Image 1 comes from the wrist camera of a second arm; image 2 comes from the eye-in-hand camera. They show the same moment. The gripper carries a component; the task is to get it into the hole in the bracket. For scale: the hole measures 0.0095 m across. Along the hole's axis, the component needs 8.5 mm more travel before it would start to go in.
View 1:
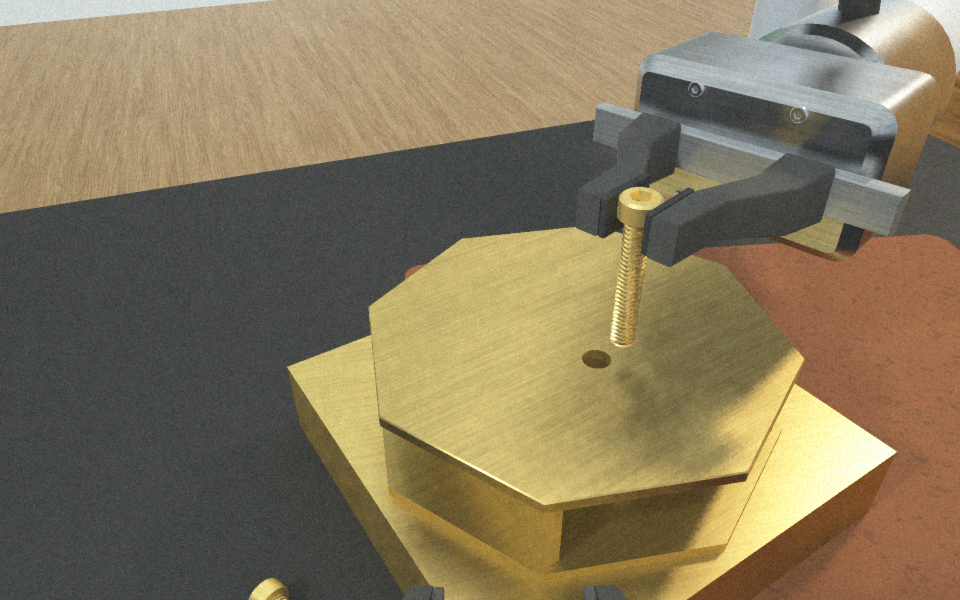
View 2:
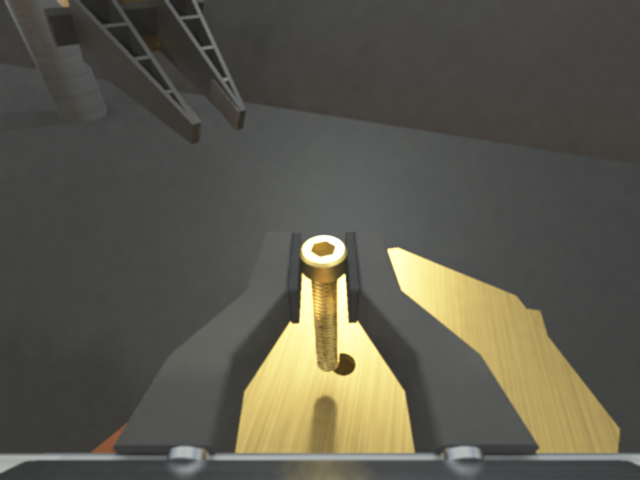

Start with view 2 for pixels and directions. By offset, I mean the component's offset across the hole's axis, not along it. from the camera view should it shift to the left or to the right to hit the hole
to the right
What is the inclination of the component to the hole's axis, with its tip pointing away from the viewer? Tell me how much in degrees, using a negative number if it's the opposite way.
-0.9
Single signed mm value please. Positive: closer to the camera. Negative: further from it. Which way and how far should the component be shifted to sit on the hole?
-4.7
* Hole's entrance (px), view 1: (596, 359)
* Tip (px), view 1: (622, 340)
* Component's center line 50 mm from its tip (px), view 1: (641, 201)
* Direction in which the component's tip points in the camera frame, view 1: [0.01, 0.80, 0.61]
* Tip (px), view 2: (327, 362)
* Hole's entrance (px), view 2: (343, 364)
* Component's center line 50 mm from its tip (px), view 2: (323, 253)
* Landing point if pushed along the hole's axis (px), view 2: (327, 375)
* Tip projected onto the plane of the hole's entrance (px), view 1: (619, 360)
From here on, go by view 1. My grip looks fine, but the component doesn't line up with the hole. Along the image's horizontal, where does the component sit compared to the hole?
To the right of it.
